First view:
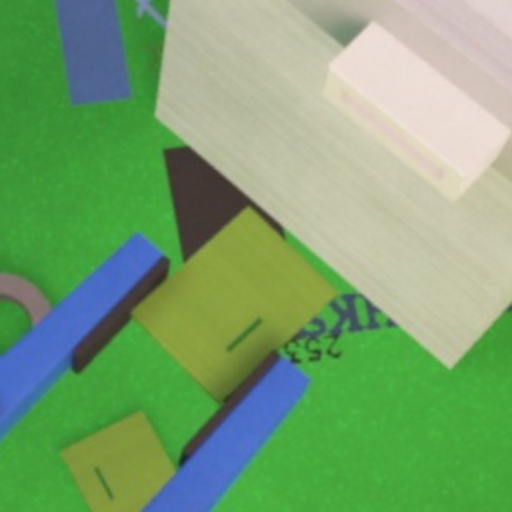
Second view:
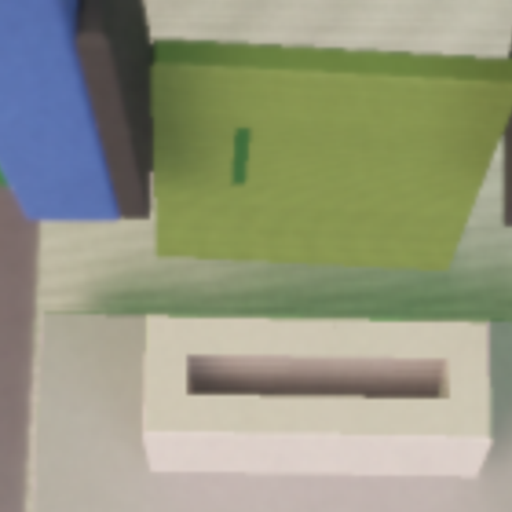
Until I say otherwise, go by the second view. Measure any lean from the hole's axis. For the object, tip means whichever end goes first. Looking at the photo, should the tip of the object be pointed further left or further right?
It should be pointed further right.
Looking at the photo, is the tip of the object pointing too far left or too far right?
It's pointing too far left.
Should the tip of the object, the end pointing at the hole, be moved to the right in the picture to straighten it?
Yes
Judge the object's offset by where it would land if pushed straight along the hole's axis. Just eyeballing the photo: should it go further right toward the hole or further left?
It should go further right.
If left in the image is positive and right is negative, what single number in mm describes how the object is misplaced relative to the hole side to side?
+2.1 mm
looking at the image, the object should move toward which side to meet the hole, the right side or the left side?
the right side
